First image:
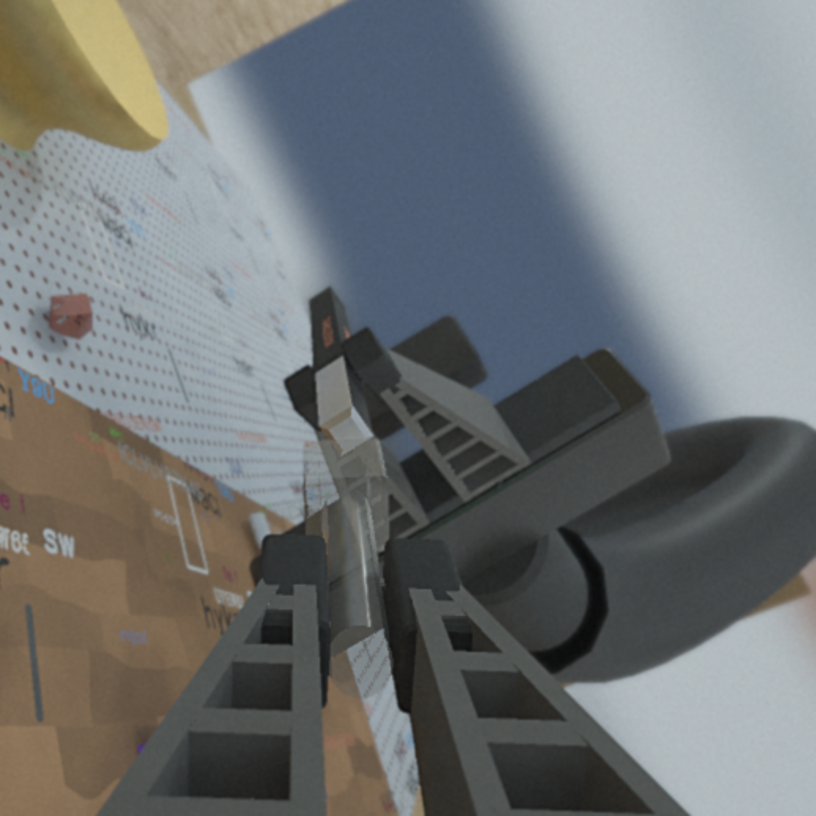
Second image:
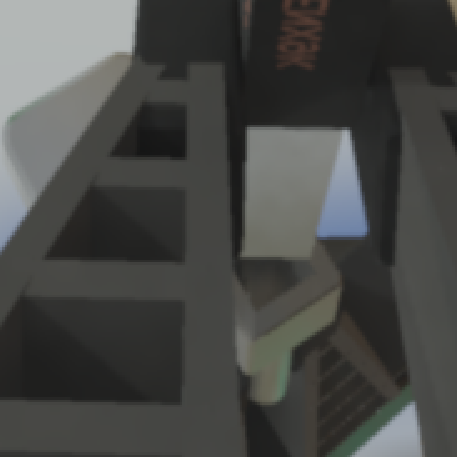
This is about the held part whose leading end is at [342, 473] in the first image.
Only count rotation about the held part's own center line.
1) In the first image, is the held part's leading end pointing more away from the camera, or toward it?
away
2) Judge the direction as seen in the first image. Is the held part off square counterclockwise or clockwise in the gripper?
counterclockwise
